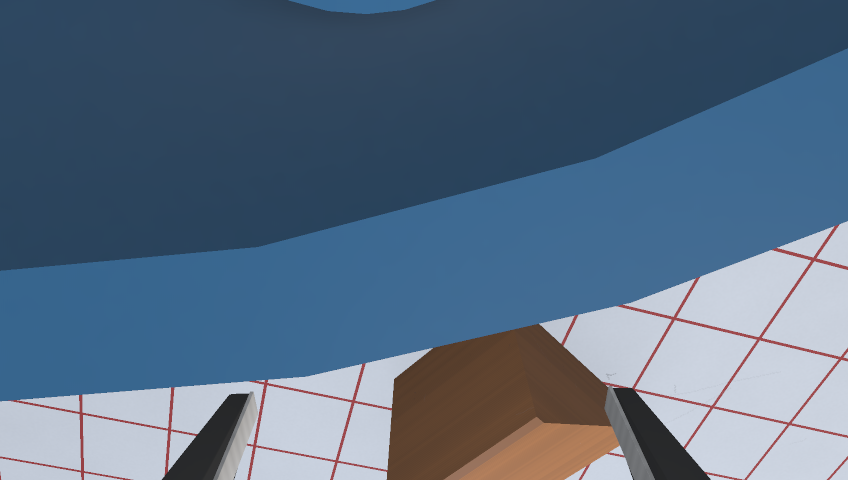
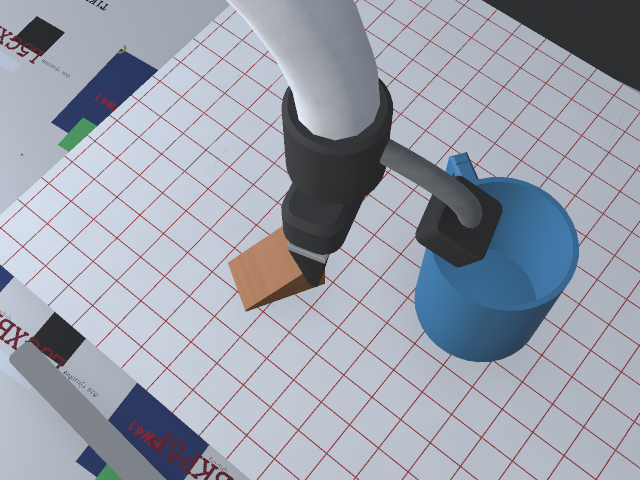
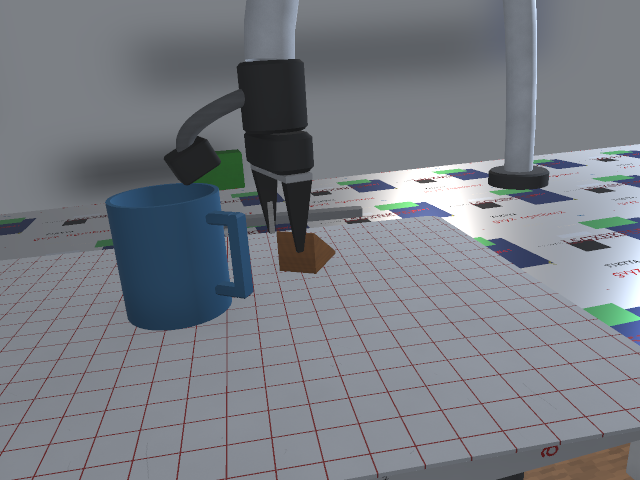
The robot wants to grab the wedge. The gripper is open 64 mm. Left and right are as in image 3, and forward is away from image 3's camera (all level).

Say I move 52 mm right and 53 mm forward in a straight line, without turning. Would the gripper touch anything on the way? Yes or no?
No
